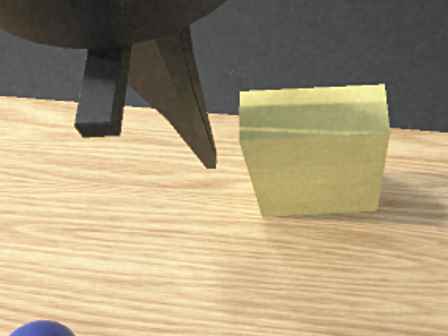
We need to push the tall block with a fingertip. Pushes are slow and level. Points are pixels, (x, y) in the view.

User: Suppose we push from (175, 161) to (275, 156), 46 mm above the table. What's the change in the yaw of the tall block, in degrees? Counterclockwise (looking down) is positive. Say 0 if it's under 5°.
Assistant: 0
